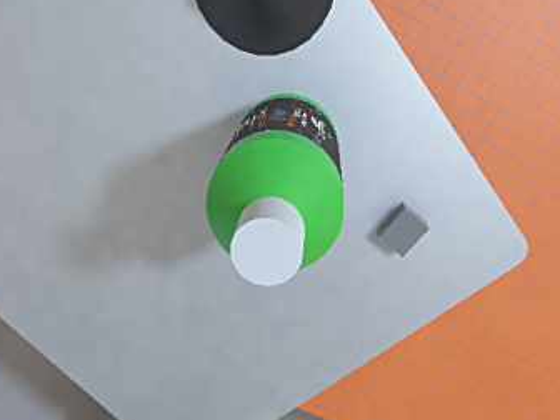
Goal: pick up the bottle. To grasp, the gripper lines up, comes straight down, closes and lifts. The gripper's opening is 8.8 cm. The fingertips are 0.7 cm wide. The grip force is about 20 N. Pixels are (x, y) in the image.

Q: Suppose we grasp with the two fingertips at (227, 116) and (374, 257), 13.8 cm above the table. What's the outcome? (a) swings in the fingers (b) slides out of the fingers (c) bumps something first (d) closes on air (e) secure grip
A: b
